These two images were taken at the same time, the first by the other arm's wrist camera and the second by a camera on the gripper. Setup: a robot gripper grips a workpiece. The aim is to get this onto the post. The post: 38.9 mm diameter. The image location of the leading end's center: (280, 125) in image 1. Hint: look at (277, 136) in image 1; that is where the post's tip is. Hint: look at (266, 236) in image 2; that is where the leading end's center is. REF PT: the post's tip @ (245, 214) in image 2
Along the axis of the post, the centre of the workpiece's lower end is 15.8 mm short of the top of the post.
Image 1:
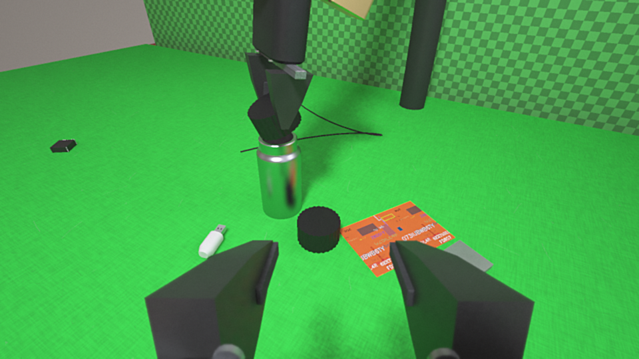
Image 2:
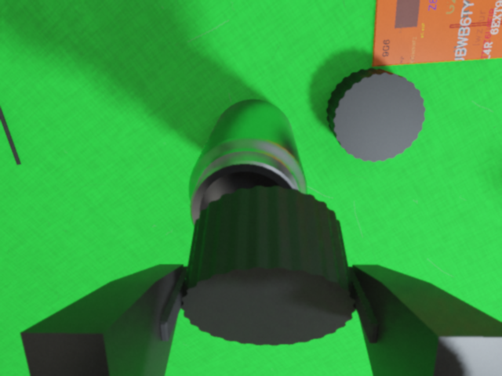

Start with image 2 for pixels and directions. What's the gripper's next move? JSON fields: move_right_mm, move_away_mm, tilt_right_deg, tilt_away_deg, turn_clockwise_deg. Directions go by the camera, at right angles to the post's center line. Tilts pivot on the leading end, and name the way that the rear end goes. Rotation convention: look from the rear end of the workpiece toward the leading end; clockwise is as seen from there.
{"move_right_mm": -7.2, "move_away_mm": 1.3, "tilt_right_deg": -1, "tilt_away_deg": -22, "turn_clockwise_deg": 0}

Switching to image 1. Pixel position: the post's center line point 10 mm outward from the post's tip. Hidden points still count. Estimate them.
(277, 127)

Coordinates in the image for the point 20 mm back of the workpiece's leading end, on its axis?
(271, 107)

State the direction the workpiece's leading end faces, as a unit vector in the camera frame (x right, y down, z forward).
[0.32, 0.67, 0.67]

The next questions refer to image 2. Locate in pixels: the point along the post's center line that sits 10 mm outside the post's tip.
(244, 229)

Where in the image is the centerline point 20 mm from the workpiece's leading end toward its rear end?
(267, 298)

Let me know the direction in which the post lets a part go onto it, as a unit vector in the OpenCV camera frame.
[0.03, -0.41, 0.91]

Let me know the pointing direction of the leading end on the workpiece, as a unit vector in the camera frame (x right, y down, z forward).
[0.02, -0.72, 0.70]

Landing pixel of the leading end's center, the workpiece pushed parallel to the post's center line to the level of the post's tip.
(266, 212)

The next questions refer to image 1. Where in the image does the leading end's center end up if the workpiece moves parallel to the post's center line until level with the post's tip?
(281, 139)
